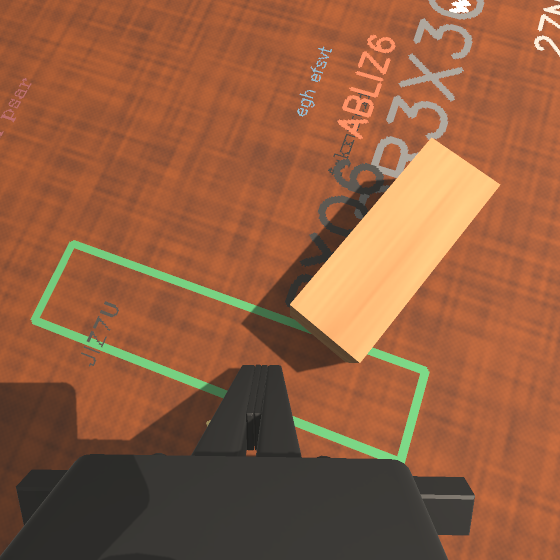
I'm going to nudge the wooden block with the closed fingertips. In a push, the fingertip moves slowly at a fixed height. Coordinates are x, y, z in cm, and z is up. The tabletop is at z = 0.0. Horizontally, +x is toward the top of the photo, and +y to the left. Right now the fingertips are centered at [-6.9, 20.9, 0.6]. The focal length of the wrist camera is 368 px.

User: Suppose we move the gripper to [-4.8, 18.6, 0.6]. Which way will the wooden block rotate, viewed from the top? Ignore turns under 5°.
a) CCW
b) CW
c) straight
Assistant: c
